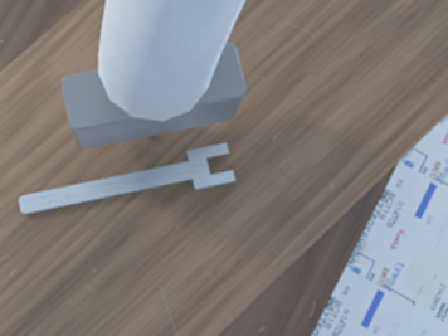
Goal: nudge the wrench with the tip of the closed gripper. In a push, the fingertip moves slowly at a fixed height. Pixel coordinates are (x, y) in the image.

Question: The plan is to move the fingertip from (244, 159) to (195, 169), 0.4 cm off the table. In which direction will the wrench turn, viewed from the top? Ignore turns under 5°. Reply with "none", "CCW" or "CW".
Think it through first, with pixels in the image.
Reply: In the image, it goes mostly left.
The center of mass is at (135, 182).
The push's line passes through the center of mass.
Pushing left, through the center of mass, slides it with almost no turn.
Answer: none
